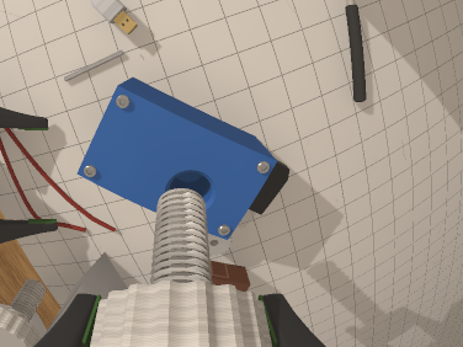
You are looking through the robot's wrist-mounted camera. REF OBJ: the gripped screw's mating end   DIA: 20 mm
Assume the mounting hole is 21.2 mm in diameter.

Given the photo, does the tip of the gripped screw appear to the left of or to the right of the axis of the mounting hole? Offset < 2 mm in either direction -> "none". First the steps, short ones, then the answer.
Tip at [181, 204], mounting hole at [190, 193]
Gap along the axis ≈ 22.1 mm
Pushed straight in, it lands at [181, 182]
Its miss has a component of 9.1 px to the left
Scale that way ≈ 2.07 px/mm
Offset = 9.1 / 2.07 = 4.4 mm
=> left

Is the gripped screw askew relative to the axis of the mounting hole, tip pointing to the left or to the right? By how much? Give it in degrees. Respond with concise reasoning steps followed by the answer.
Tip at [181, 204]
50 mm back along its center line: [181, 311]
If it were straight, that would be at [182, 286]
The difference has a component of 2.8 px to the left
At about 3.57 px/mm, that's 2.8 / 3.57 = 0.8 mm
Its rear end leans asin(0.8 / 50) = 1° that way, so its tip points to the right
=> 1° right

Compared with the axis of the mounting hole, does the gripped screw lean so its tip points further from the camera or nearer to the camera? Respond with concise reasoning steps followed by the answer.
Tip at [181, 204]
50 mm back along its center line: [181, 311]
If it were straight, that would be at [182, 286]
The difference has a component of 29.3 px further from the camera
At about 2.18 px/mm, that's 29.3 / 2.18 = 13.4 mm
Its rear end leans asin(13.4 / 50) = 16° that way, so its tip points nearer to the camera
=> nearer

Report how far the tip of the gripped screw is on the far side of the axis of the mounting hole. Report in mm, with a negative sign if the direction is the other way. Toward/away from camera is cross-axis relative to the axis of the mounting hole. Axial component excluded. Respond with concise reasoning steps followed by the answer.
Tip at [181, 204], mounting hole at [190, 193]
Gap along the axis ≈ 22.1 mm
Pushed straight in, it lands at [181, 182]
Its miss has a component of 11.0 px nearer to the camera
Scale that way ≈ 1.8 px/mm
Offset = 11.0 / 1.8 = 6.1 mm
=> -6.1
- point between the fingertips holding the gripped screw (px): [179, 304]
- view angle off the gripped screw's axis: 44°
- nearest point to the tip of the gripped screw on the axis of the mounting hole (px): [192, 215]
